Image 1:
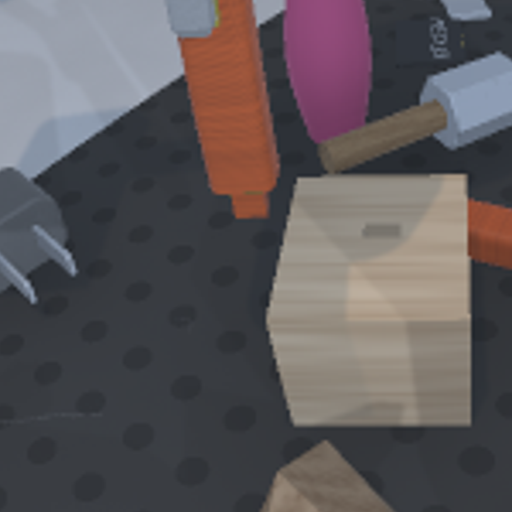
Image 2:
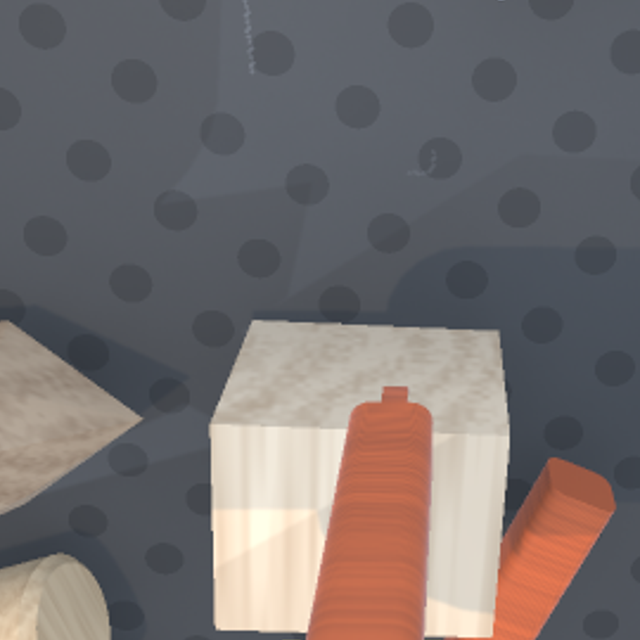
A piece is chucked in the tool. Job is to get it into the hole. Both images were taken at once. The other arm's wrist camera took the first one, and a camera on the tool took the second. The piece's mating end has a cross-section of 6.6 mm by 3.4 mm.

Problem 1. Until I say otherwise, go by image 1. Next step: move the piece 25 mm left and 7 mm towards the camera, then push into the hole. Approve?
Not yet. That move goes the wrong way. Turn the piece 2° clockwise, as seen from its rear end. Move the piece 25 mm right and 7 mm towards the camera. Then guide it straight in.
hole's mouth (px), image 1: (382, 230)
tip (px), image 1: (253, 212)
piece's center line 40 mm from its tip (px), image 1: (218, 36)
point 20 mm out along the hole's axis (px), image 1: (375, 147)
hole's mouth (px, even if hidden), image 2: (379, 544)
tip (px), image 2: (395, 406)
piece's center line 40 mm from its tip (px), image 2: (369, 632)
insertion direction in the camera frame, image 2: [-0.03, -0.32, 0.95]
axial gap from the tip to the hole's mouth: 4 mm
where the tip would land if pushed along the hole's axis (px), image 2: (397, 392)
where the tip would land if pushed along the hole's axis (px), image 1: (256, 226)

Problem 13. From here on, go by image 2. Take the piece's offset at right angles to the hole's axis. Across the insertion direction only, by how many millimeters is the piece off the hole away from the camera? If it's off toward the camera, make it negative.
-26 mm
